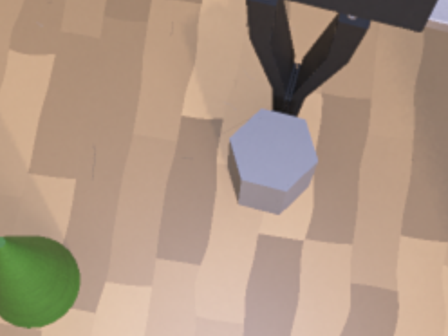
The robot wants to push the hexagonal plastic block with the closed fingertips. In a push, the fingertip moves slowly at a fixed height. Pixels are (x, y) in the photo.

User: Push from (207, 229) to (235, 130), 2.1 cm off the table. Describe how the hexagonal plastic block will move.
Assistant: It slides, and turns clockwise by about 25° (seen from above).
